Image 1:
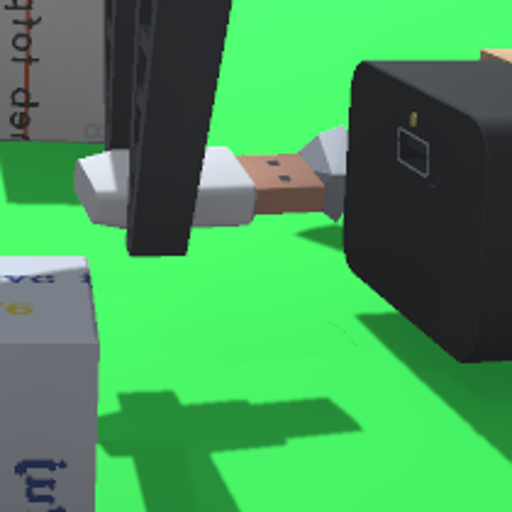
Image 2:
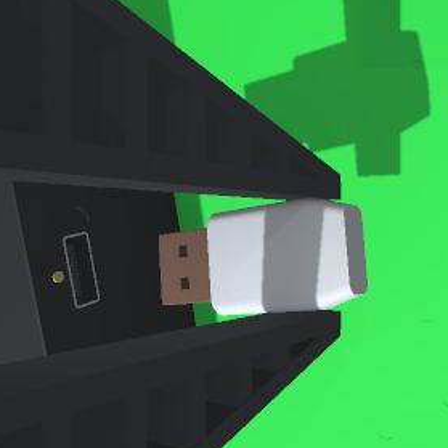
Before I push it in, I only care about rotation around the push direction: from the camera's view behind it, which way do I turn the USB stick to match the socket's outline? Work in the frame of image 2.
Counterclockwise

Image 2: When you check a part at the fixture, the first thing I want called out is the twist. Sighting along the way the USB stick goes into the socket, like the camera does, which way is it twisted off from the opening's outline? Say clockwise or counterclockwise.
clockwise

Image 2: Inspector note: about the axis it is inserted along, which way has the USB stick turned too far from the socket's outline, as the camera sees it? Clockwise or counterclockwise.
clockwise

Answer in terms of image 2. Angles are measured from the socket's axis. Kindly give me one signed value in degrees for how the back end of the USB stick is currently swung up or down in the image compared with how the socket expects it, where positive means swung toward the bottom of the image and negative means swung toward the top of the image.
-4°

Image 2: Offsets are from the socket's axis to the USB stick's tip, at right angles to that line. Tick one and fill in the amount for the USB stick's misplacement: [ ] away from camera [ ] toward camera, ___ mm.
Away from camera, 5.1 mm

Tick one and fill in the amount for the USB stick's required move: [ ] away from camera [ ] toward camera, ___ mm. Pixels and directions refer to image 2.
Toward camera, 5.1 mm
